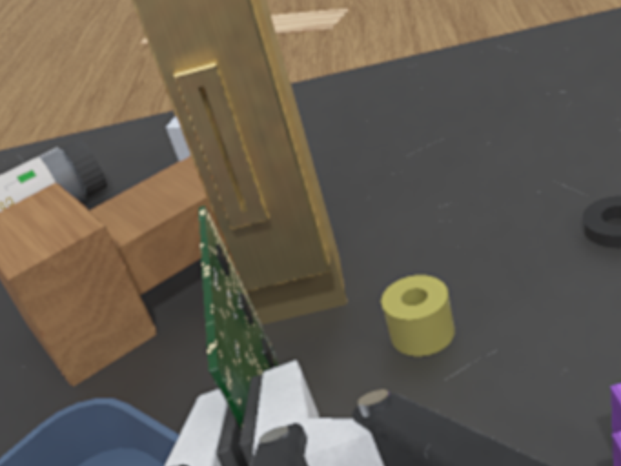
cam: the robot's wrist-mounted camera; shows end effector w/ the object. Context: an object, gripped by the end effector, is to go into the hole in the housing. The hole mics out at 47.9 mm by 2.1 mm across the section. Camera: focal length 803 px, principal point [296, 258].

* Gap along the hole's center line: 81.9 mm
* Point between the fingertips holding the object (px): [258, 406]
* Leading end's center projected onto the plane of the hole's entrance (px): [240, 134]
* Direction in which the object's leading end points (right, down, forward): [-0.13, -0.50, 0.86]
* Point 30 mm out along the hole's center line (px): [222, 199]
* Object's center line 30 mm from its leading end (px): [250, 362]
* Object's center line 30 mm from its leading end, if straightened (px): [239, 372]

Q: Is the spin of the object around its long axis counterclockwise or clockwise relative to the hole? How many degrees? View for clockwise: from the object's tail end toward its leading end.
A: Counterclockwise, 5°
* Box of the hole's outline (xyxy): [197, 85, 247, 212]

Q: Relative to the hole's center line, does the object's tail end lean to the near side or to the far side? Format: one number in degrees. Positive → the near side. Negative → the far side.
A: 5

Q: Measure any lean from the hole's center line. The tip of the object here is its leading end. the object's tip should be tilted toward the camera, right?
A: yes

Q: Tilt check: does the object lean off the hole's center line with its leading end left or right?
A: Left

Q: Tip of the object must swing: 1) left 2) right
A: 2
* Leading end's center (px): [239, 286]

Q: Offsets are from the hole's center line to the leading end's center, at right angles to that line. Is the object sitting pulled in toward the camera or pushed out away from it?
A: Pulled in toward the camera, 6.7 mm.

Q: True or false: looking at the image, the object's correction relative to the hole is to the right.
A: False
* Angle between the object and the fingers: 22°
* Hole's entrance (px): [224, 152]
